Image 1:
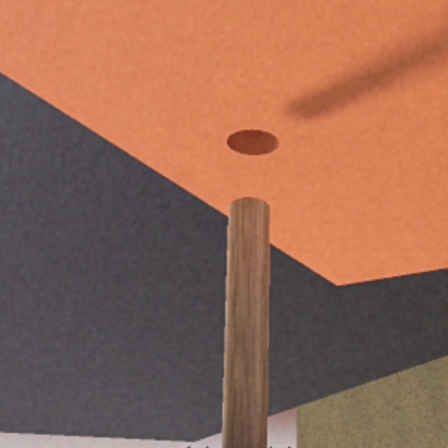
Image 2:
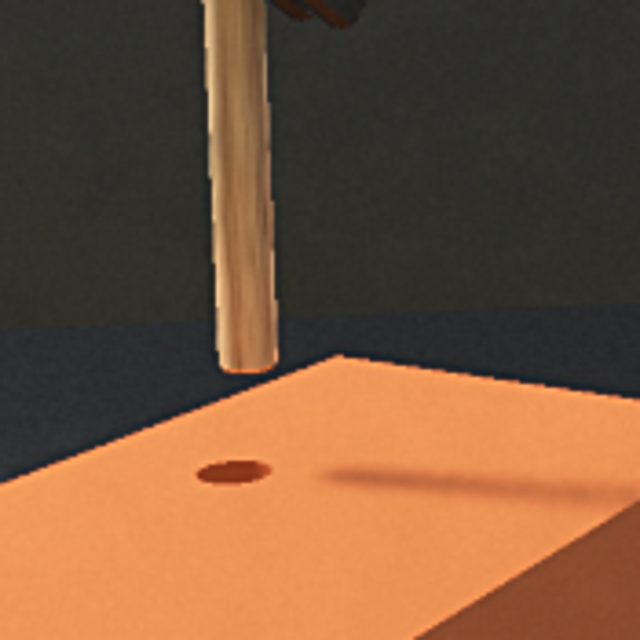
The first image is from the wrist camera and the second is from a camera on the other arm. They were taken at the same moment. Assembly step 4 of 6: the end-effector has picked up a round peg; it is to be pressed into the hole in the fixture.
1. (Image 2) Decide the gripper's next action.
Move the round peg 1.6 mm left and 0.8 mm towards the camera. Then slide it straight in.

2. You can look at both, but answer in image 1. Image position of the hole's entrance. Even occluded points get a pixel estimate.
(252, 142)

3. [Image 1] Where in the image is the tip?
(249, 204)

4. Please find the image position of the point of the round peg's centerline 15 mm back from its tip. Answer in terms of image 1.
(246, 323)

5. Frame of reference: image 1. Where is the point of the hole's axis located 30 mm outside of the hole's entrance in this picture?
(248, 374)

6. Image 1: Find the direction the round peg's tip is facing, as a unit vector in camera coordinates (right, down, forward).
[0.00, -0.96, 0.29]

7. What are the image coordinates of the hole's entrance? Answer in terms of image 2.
(234, 472)

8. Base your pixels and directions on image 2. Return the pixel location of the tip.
(248, 367)

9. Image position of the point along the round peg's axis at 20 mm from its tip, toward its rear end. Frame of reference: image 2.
(239, 143)

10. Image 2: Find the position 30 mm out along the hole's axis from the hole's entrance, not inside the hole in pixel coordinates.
(220, 137)

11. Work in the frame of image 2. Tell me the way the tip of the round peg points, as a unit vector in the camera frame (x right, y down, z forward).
[0.00, 0.98, 0.17]

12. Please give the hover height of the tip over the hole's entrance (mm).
9.3

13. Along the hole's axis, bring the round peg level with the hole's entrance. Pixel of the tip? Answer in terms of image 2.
(252, 468)

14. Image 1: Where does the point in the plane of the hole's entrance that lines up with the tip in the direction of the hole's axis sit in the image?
(250, 135)
